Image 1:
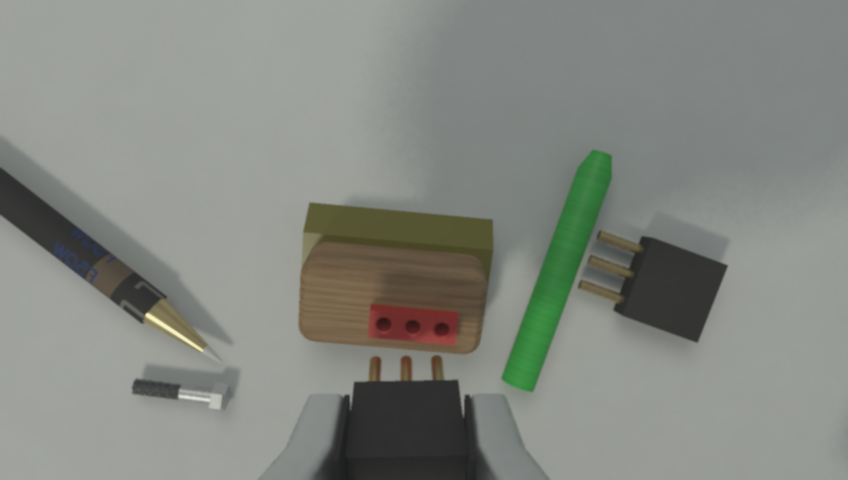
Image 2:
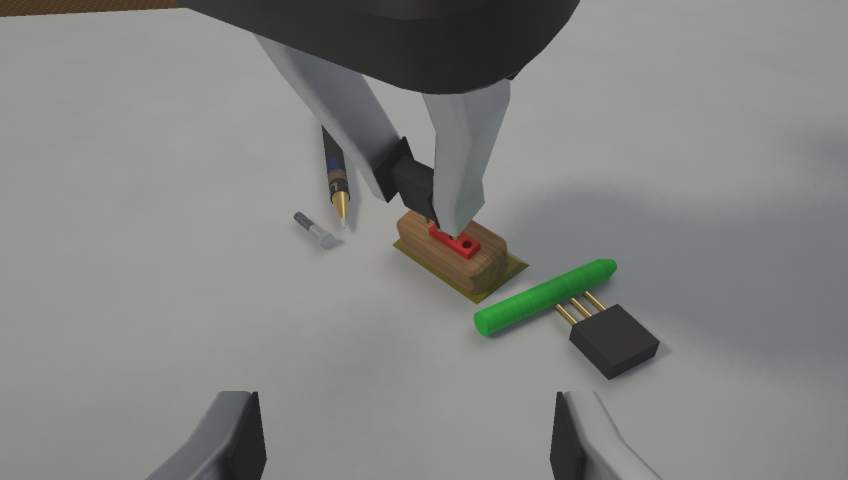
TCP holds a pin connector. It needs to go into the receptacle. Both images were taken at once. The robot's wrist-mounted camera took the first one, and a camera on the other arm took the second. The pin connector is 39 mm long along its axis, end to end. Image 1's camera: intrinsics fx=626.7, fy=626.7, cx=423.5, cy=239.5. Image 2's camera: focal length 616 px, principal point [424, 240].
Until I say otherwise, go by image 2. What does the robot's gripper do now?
Swing the pin connector's rear end 4.1° right and 6.2° away from the camera, pivoting on its tip. Twist it 5.5° clockwise, as seen from its rear end. Shift the pin connector 4.8 mm right and 2.3 mm away from the camera. Then push it straight in.
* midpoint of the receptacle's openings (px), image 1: [412, 328]
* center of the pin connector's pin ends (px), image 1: [406, 360]
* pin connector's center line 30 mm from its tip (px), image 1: [406, 442]
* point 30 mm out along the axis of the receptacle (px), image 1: [410, 385]
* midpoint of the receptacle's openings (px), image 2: [453, 235]
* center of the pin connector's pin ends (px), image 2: [440, 229]
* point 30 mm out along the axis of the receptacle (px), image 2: [443, 189]
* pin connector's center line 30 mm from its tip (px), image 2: [425, 187]
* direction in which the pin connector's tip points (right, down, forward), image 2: [0.22, 0.53, 0.82]
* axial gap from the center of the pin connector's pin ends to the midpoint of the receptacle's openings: 8.9 mm
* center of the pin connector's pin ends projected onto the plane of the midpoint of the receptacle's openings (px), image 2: [443, 241]
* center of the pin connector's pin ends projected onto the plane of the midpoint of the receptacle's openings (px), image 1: [407, 344]
